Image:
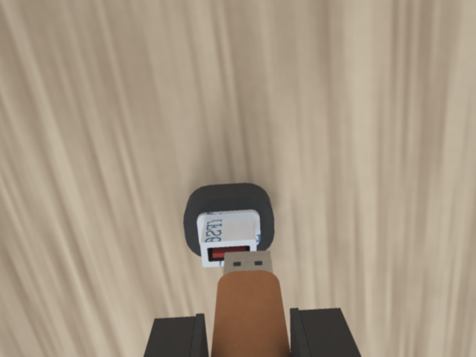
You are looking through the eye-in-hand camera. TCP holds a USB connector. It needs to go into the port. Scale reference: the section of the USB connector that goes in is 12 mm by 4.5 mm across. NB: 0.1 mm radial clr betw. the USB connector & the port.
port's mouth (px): (228, 253)
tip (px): (247, 258)
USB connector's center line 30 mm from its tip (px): (250, 349)
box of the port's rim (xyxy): [206, 245, 250, 261]
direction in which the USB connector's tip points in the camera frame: [0.02, -0.37, 0.93]
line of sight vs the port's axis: 33°
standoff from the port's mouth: 7.1 mm
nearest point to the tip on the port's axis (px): (228, 268)
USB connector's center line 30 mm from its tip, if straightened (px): (255, 349)
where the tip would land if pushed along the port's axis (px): (246, 243)
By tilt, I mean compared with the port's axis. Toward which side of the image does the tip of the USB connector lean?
Right
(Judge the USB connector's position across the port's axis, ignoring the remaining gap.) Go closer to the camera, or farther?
Farther.
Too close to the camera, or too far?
Too close.
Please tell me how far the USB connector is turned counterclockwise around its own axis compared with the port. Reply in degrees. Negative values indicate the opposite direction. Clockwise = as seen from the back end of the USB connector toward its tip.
0
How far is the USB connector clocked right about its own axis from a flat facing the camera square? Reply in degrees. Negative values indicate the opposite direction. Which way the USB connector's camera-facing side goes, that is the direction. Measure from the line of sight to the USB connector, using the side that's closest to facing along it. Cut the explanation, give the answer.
-1
